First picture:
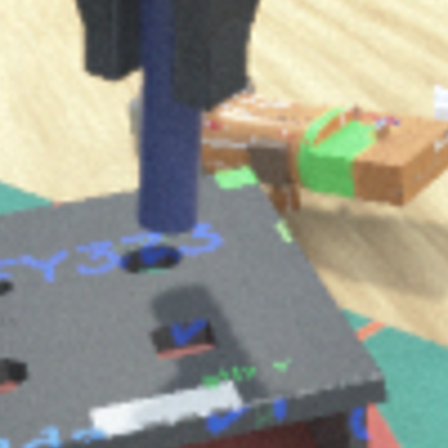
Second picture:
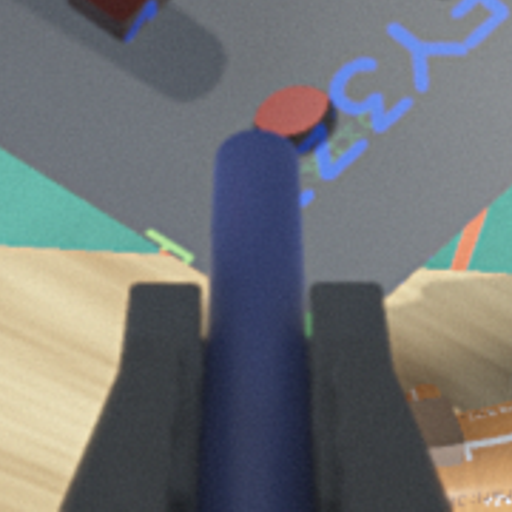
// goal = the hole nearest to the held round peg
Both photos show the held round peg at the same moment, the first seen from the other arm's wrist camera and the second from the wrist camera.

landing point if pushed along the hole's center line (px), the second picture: (244, 113)
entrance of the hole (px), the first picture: (150, 259)
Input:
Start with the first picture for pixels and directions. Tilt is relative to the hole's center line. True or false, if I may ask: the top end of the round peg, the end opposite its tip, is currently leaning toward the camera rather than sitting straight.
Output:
True
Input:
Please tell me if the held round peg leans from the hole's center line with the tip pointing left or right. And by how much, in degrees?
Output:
left, 8°
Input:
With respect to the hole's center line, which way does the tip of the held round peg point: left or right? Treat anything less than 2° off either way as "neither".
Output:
left
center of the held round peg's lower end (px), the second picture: (256, 163)
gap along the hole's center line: 0.93 cm
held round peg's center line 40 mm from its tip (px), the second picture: (255, 492)
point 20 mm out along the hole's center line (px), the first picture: (134, 148)
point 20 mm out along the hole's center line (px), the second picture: (332, 236)
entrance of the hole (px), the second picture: (295, 122)
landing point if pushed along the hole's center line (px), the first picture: (174, 271)
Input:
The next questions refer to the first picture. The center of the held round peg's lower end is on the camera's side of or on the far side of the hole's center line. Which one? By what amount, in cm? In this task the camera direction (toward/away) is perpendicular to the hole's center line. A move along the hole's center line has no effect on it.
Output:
camera's side, 0.57 cm
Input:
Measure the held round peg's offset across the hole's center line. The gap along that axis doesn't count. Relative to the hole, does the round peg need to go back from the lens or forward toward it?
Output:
Back from the lens, 5.7 mm.
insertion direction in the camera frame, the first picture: [0.10, 0.87, 0.48]
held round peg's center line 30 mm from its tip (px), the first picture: (173, 44)
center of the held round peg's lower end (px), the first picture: (167, 219)
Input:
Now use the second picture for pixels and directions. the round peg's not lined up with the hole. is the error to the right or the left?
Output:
to the left
